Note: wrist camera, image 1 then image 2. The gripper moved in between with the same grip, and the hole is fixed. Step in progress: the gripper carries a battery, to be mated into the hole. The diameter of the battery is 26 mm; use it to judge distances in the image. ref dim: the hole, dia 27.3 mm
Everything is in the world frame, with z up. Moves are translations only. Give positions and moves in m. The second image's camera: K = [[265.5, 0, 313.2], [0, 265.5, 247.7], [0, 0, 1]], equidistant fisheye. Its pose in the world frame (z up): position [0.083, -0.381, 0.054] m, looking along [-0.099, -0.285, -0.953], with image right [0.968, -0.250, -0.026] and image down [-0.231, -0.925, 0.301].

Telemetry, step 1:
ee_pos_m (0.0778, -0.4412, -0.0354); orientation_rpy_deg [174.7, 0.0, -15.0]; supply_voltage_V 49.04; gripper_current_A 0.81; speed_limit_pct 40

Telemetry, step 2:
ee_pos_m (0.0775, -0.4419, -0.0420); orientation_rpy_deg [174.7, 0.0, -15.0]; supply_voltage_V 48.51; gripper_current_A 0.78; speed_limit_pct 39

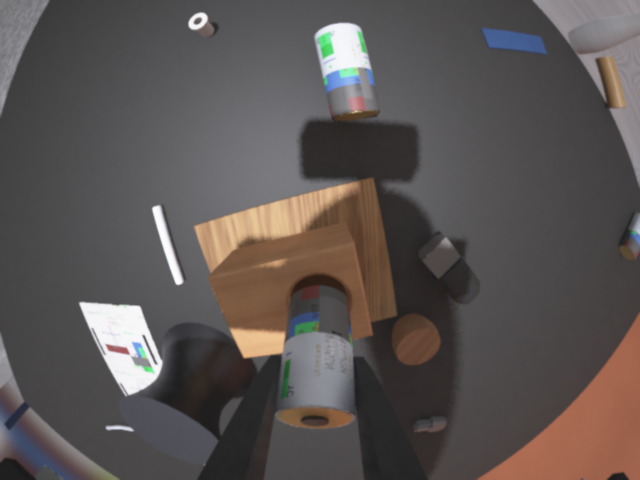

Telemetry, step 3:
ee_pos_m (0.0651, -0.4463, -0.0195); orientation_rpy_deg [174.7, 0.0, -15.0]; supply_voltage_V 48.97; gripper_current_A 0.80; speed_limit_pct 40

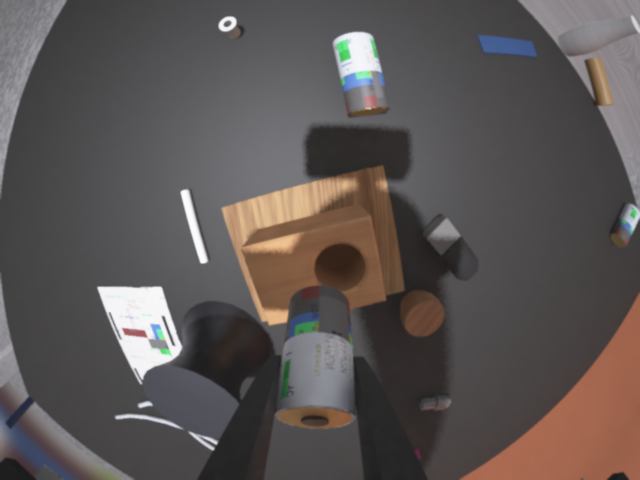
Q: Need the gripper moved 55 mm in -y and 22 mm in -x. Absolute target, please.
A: (0.0431, -0.5013, -0.0195)
